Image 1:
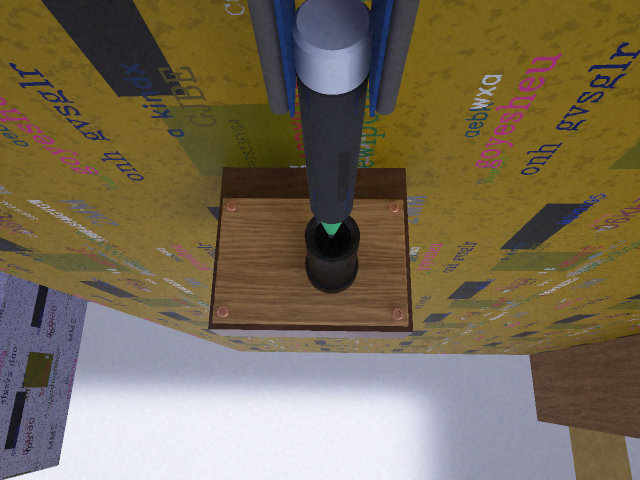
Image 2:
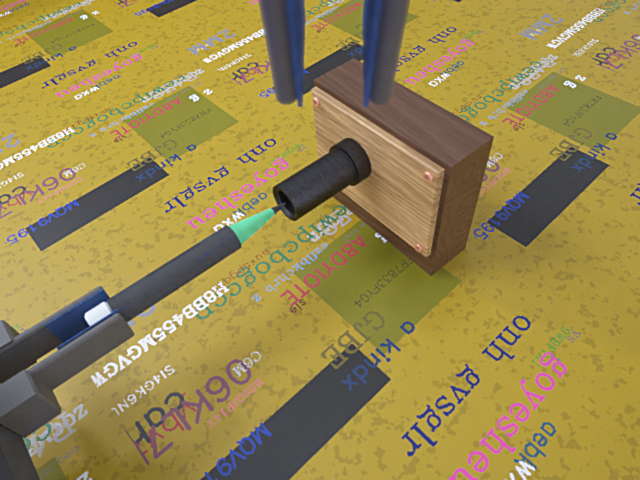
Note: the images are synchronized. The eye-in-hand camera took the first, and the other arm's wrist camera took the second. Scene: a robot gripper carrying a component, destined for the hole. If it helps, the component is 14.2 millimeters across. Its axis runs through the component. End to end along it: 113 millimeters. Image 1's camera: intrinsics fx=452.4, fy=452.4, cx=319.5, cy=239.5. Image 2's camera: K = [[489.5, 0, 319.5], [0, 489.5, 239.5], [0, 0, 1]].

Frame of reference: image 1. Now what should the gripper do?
It's lined up and straight, so guide it straight in.
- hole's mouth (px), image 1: x=332, y=235
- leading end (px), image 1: x=331, y=236
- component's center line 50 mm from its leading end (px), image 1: x=331, y=183
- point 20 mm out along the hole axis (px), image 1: x=332, y=217
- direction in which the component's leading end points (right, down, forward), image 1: [0.02, 0.31, 0.95]
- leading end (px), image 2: x=284, y=203
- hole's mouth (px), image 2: x=284, y=203
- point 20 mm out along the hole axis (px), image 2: x=255, y=222
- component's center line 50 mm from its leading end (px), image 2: x=207, y=253
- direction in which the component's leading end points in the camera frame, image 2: [0.77, -0.53, 0.36]
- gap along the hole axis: 0.2 mm
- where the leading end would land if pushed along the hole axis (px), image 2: x=285, y=203
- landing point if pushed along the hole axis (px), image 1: x=331, y=236
